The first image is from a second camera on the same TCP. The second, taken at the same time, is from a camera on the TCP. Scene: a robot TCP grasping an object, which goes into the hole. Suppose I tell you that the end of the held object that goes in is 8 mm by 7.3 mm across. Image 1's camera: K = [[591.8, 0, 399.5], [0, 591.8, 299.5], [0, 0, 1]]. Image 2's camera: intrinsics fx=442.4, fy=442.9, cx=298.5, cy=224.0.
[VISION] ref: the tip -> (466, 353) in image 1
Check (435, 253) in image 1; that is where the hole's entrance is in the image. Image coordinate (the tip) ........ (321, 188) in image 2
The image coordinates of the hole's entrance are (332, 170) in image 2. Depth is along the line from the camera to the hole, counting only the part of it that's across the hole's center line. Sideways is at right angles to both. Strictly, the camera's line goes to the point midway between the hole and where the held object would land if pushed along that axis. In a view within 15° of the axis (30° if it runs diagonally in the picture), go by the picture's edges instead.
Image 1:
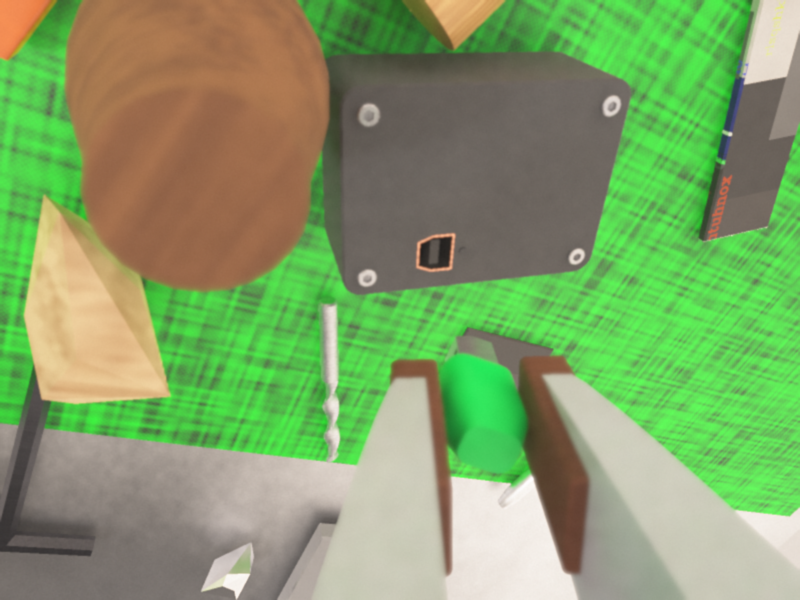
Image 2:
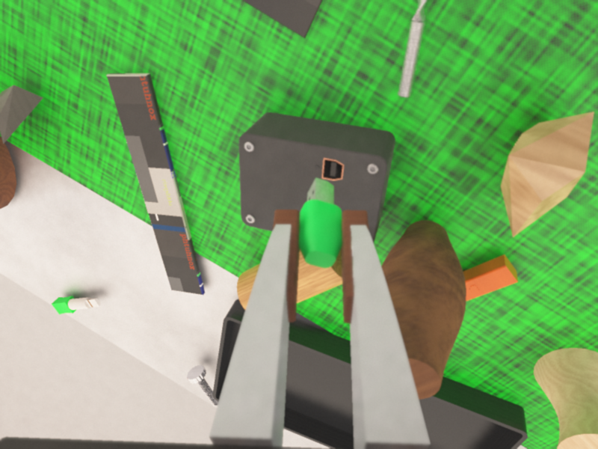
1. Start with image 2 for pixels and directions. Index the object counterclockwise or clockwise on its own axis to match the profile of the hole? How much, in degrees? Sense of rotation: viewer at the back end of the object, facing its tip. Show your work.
Across its tip, its midline runs from (311, 185) to (330, 190)
Matched to the hole, that would run from (310, 187) to (331, 188)
So it's rolled about 20° clockwise
So: counterclockwise, 20°

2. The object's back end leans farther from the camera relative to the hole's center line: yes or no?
yes

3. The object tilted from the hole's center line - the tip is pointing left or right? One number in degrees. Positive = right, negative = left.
-18

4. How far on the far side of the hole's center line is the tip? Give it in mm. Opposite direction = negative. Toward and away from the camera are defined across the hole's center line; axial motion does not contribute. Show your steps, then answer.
Image 2: tip at (321, 188), hole at (332, 170)
Image 1: tip at (466, 353), hole at (435, 253)
Let g be the gap along the axis, d the offset away from image 2's camera, and s the offset to the right in image 2
s ≈ -0.7 mm
In image 2 it looks 7.5 mm out along the axis: 0.48 g + 0.88 d = 7.5
In image 1 it looks 20.4 mm out along the axis: 0.57 g - 0.51 d - 0.65 s = 20.4
Solving: g = 28.6 mm, d = -7.1 mm
So: -7.1
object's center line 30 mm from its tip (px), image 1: (486, 439)
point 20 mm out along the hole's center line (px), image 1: (464, 299)
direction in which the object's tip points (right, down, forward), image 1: [0.00, -0.36, 0.93]
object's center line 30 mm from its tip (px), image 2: (320, 252)
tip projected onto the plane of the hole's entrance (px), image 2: (338, 155)
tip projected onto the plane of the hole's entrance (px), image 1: (425, 279)
